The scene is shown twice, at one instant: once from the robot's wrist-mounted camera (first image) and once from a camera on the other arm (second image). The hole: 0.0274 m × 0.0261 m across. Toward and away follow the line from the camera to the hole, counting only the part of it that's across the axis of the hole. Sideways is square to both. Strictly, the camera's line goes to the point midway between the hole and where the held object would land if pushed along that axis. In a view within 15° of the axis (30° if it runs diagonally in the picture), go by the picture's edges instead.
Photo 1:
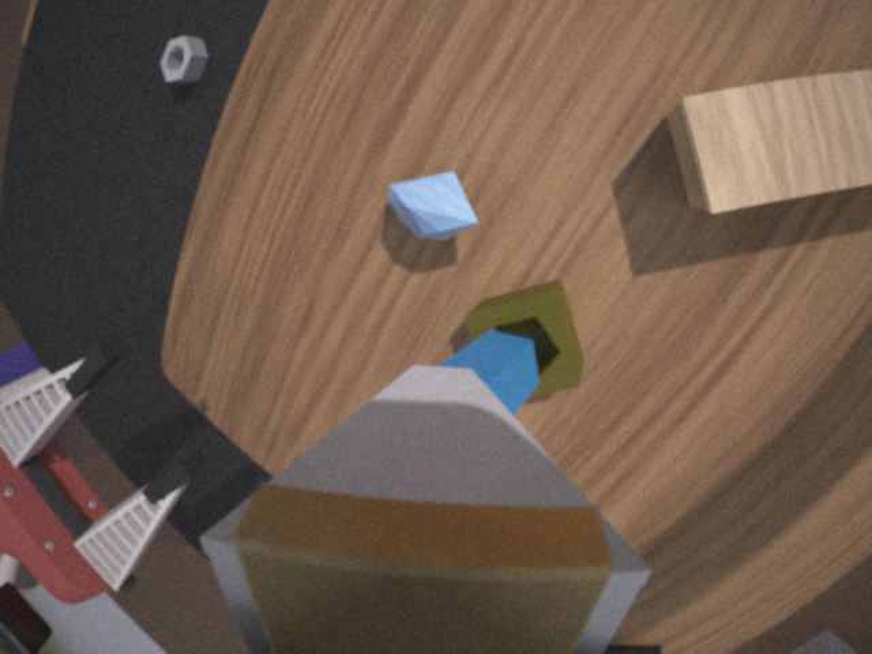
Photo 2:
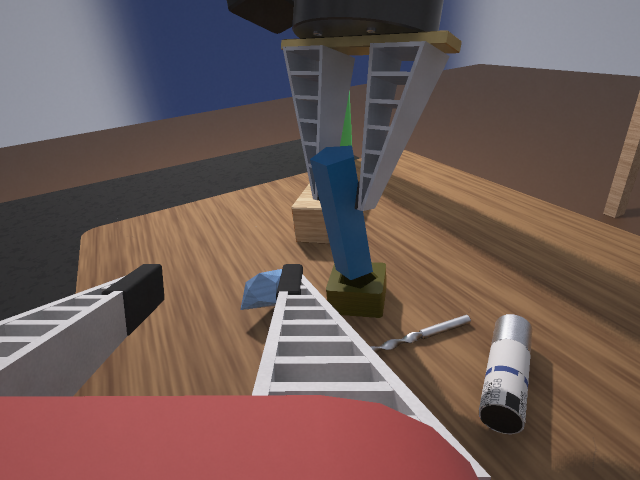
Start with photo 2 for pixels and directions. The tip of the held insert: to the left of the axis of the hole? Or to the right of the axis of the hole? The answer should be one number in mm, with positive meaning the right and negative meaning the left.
-0.7
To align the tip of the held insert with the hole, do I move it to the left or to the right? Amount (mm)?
Right, 0.7 mm
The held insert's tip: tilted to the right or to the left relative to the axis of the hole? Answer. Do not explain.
Right
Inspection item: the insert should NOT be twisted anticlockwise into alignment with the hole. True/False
False
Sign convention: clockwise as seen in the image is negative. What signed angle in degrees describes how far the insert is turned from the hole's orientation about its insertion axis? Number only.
-24.1
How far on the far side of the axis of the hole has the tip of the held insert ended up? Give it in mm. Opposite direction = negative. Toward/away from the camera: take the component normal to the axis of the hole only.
-4.1
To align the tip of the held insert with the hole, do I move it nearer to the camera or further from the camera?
Further
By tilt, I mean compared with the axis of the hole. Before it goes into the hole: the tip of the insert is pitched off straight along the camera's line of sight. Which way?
Away from the lens
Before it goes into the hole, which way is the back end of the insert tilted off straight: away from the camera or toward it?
The back end is tilted 5.7° toward the camera.
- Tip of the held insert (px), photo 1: (507, 363)
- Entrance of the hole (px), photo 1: (522, 350)
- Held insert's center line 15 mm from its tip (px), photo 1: (492, 377)
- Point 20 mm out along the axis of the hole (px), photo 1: (512, 371)
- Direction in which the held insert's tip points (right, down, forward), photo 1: [0.48, -0.26, 0.84]
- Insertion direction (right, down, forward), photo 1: [0.35, -0.31, 0.88]
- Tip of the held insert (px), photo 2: (355, 266)
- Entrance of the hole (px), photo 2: (356, 276)
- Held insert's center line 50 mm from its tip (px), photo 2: (343, 207)
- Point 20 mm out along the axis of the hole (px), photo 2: (355, 253)
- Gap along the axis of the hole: 11.2 mm
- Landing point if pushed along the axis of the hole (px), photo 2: (356, 279)
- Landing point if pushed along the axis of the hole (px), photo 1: (513, 353)
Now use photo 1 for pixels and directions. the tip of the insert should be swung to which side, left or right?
left
